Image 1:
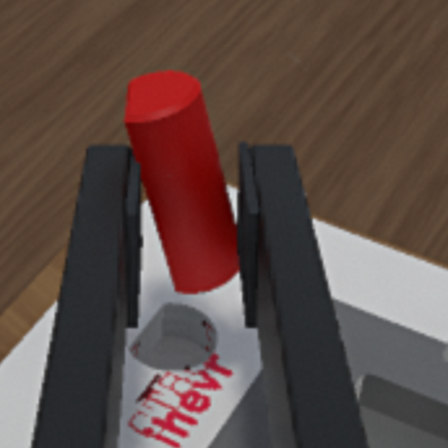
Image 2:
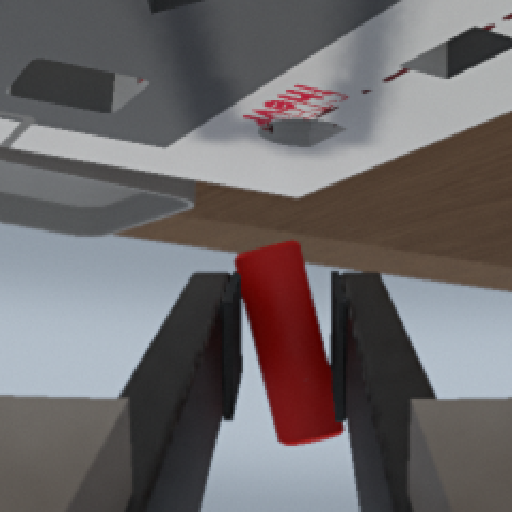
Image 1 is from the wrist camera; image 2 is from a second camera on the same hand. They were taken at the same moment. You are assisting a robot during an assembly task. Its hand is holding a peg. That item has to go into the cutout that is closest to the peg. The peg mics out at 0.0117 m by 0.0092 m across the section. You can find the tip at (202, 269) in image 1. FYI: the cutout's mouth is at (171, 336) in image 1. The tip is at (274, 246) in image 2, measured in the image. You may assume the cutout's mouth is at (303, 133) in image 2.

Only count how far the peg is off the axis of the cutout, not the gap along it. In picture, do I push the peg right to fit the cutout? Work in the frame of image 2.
Yes

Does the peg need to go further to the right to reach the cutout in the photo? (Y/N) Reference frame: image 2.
Y
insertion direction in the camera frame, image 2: [0.04, -0.97, 0.23]
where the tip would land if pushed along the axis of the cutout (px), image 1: (195, 357)

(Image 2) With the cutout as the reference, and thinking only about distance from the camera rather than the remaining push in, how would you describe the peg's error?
Closer to the camera than the target

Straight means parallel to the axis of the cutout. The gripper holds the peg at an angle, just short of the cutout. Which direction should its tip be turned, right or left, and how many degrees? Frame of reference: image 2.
Right, 16 degrees

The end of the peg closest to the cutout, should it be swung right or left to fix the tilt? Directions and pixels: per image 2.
It should be swung right.
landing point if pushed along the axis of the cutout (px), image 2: (279, 124)
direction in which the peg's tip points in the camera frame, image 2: [-0.24, -0.97, 0.07]

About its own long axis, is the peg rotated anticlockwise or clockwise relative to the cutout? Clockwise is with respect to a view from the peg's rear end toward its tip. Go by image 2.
anticlockwise

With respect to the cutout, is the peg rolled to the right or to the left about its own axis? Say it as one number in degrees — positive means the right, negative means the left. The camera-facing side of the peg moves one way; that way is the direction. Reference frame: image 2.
-29
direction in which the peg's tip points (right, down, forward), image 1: [0.24, 0.86, 0.45]
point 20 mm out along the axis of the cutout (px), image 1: (176, 233)

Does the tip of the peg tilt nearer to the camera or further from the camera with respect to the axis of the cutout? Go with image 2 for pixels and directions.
nearer
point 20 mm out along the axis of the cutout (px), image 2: (298, 271)
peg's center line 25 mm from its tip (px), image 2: (317, 424)
